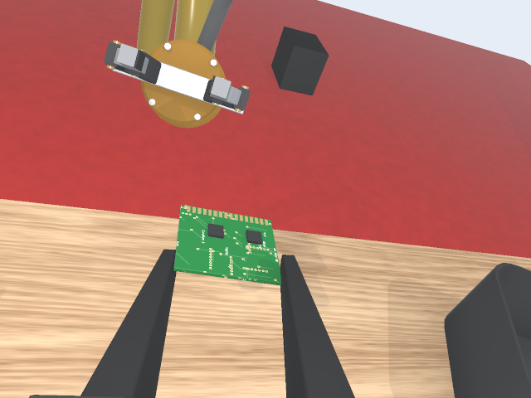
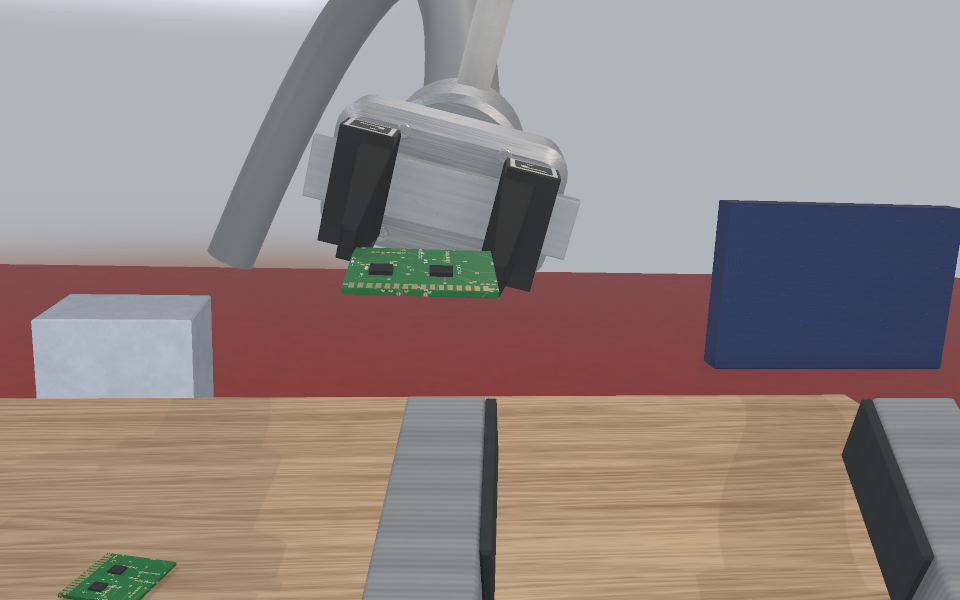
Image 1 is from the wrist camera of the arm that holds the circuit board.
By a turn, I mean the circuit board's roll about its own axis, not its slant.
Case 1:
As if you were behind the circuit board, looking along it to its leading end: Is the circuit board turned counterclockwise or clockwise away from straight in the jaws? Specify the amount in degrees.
Clockwise, 11°

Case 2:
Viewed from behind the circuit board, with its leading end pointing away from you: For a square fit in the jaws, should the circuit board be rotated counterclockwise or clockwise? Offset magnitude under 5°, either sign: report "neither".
Counterclockwise
